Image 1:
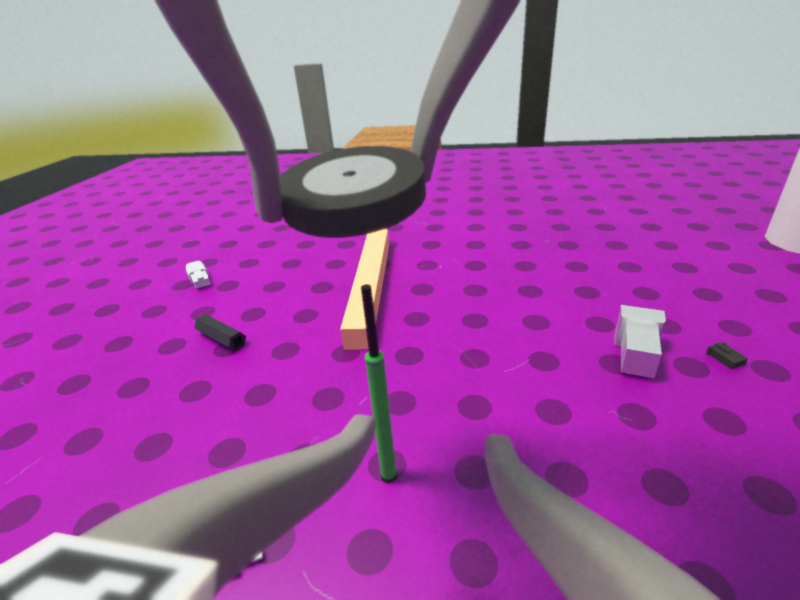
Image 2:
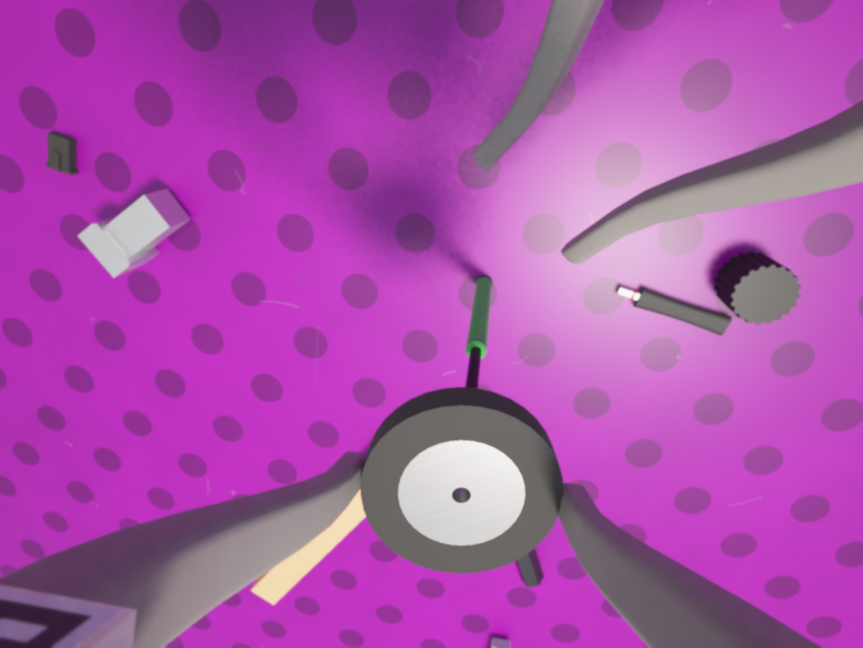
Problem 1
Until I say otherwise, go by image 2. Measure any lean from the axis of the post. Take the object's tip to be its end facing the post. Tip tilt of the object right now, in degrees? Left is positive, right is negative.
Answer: +6°
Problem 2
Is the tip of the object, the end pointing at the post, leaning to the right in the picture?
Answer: No
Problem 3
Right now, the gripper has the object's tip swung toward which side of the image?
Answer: Left
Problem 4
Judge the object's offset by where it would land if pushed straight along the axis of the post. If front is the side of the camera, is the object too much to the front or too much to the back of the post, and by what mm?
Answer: Too much to the back, 1 mm.
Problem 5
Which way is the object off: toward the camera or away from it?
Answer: Away from the camera, 1 mm.
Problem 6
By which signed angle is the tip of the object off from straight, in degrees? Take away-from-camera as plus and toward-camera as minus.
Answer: +5°
